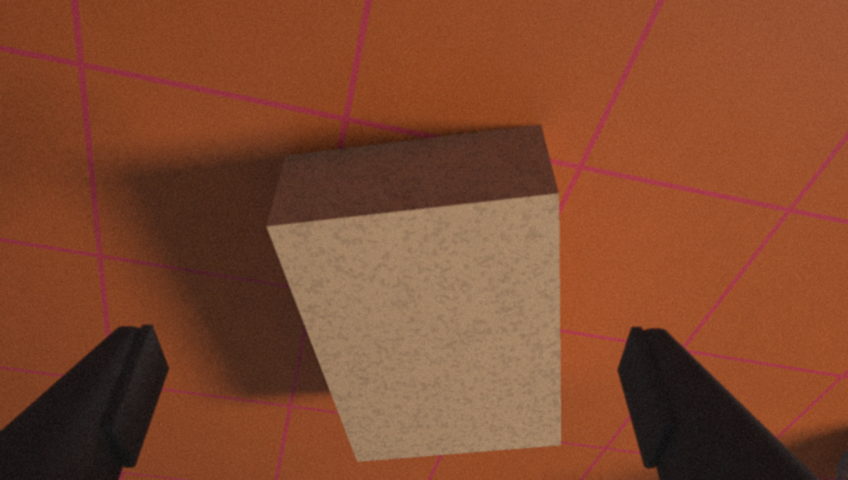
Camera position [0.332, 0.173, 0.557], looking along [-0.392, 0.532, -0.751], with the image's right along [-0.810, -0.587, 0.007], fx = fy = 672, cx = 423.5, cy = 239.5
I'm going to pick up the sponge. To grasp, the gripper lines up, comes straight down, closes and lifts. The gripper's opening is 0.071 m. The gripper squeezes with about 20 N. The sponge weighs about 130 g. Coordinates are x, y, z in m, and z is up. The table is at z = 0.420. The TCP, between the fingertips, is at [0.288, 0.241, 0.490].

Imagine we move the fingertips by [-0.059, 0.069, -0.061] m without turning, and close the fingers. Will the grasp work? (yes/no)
no
